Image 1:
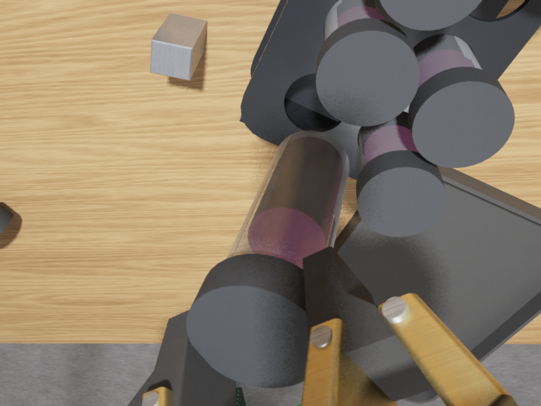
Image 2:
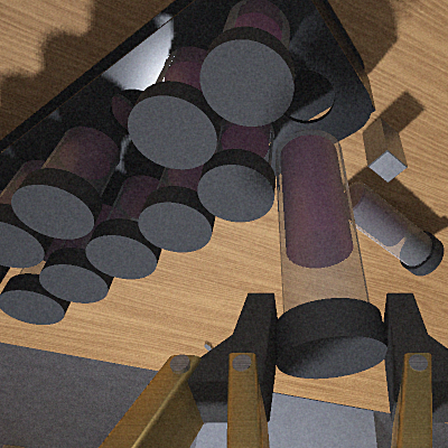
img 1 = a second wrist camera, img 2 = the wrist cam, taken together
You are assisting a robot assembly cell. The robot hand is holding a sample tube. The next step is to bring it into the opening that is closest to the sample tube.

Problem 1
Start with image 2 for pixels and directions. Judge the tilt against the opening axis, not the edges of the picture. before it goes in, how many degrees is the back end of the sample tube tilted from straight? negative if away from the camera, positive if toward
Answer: -8°

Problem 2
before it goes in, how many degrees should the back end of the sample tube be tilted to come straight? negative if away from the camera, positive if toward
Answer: +8°

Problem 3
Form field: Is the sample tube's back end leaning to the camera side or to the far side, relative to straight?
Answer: The back end leans 8° to the far side.

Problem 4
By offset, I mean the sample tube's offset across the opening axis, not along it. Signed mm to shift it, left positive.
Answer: 1 mm

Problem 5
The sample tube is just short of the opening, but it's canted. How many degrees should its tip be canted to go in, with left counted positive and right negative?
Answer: -4°

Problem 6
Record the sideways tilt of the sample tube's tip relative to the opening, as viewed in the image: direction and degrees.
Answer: Left, 4°
